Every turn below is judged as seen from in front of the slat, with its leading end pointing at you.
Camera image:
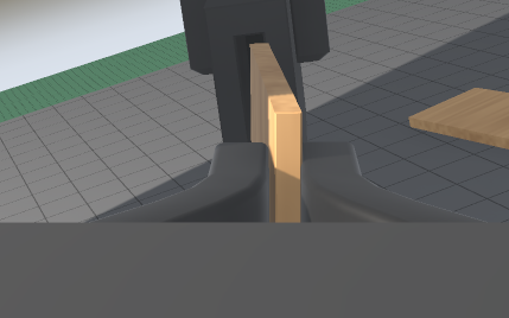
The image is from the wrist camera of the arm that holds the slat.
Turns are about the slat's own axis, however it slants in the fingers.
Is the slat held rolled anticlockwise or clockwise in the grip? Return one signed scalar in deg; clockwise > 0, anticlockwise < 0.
0
